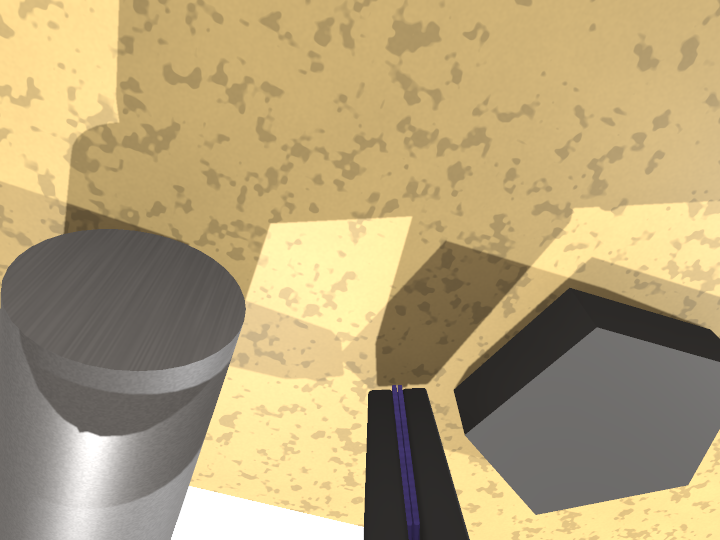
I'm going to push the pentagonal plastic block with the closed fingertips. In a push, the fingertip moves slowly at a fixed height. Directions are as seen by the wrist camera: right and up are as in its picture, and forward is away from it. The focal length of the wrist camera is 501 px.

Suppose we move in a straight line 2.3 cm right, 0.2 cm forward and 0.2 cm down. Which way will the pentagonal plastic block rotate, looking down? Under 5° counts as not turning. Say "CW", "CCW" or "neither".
neither

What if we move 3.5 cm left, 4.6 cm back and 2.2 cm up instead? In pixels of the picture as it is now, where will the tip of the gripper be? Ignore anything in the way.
(165, 340)
